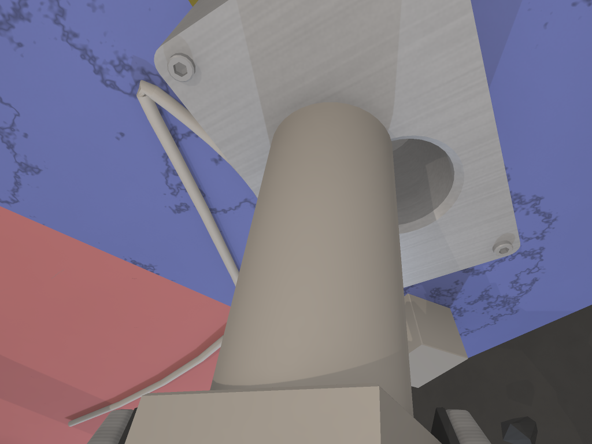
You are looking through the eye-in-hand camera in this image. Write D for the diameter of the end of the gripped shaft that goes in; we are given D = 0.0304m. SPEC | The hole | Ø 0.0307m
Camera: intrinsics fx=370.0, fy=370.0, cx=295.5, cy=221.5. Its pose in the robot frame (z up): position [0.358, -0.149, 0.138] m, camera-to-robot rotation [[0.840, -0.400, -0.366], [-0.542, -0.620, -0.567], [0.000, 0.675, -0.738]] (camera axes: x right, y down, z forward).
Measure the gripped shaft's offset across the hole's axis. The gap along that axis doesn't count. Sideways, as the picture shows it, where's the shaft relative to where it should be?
Too far left
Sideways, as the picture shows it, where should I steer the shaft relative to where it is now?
Further right
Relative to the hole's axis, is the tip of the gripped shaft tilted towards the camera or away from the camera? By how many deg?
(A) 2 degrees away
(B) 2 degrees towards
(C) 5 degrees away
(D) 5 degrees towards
D
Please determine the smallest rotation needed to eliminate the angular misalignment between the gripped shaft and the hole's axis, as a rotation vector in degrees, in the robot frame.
[-3, 10, 0]
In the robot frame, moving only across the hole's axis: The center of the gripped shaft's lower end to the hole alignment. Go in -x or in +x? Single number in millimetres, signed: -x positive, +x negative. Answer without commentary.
-10
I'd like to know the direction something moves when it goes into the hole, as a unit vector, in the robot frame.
[0.00, 0.00, -1.00]
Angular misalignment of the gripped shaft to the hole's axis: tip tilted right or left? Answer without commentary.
right
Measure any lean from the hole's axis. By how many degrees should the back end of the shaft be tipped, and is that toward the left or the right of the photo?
9°, toward the right.
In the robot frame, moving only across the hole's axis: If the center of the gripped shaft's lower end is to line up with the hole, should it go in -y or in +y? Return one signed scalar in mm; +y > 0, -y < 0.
-22
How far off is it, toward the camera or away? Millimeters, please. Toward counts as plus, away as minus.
+19 mm
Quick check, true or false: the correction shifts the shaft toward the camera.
False
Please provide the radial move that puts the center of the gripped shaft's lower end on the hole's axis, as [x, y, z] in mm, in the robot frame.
[10.1, -22.4, 0.0]
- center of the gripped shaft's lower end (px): (330,155)
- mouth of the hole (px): (400,190)
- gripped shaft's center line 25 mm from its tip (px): (324,233)
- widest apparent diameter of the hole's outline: 113 px
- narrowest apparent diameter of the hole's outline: 83 px
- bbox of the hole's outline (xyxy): [345, 143, 456, 229]
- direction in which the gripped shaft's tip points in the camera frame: [0.11, -0.77, 0.63]
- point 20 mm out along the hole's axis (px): (417,241)
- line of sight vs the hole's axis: 40 degrees
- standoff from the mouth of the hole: 3 mm
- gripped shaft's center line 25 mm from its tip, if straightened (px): (339,222)
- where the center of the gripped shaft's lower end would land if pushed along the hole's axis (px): (329,149)
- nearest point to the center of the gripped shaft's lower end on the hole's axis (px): (402,196)
